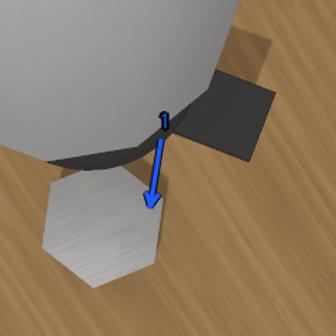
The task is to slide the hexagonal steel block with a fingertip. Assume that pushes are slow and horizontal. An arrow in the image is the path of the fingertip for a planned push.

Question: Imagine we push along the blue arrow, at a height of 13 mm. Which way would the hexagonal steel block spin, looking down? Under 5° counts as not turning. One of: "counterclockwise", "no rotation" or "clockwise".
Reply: clockwise
